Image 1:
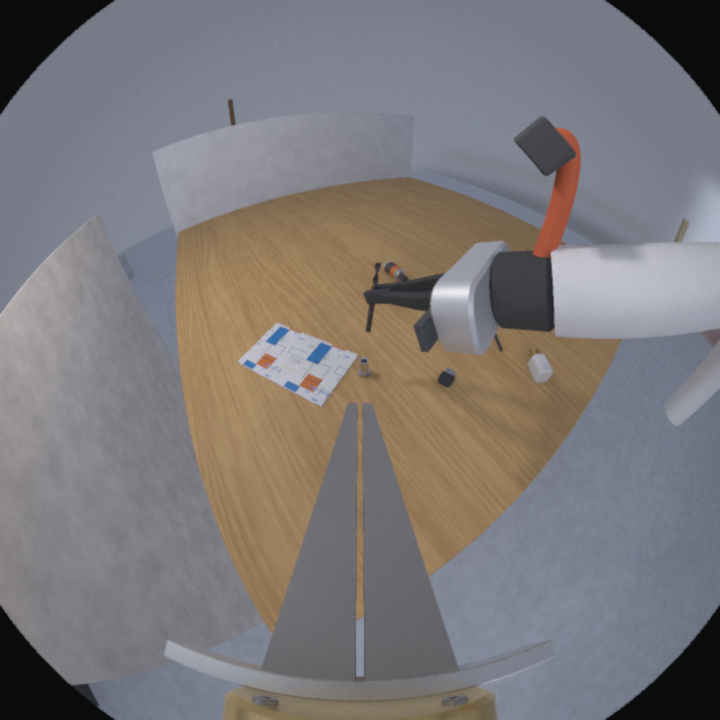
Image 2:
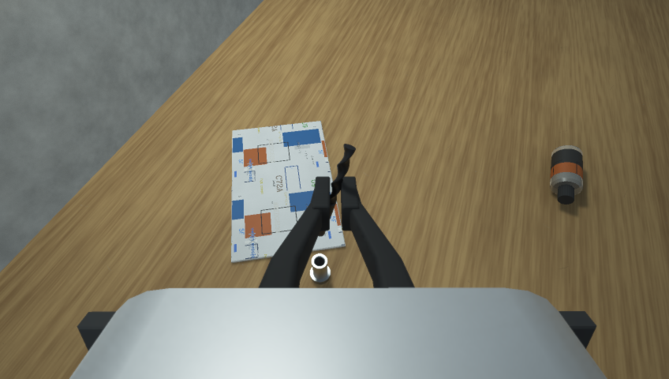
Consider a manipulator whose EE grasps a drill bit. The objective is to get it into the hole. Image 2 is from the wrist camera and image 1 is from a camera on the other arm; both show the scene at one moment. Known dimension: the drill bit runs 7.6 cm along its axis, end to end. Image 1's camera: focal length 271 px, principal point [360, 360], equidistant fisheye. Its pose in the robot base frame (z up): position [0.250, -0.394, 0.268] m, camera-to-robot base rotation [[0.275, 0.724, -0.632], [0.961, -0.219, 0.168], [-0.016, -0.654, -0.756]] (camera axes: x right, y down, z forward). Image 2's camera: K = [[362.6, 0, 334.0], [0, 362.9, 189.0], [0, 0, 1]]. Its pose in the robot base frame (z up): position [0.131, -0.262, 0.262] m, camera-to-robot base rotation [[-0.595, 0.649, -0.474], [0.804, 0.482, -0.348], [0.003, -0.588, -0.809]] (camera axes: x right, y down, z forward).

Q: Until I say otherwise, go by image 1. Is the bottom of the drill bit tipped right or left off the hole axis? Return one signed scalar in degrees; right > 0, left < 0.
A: -7

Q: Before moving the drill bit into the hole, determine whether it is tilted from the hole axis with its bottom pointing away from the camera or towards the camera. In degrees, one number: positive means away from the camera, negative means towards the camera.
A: -9
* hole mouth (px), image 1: [364, 360]
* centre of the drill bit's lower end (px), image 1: [368, 331]
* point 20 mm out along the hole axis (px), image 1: [363, 348]
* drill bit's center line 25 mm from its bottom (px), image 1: [371, 310]
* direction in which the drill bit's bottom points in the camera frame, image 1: [-0.10, 0.76, 0.64]
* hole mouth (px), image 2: [319, 261]
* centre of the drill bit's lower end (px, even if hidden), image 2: [320, 232]
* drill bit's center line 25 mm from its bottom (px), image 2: [327, 210]
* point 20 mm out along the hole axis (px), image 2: [318, 248]
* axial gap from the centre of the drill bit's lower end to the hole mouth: 48.2 mm
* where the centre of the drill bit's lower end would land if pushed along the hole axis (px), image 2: [322, 266]
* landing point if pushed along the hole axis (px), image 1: [367, 361]
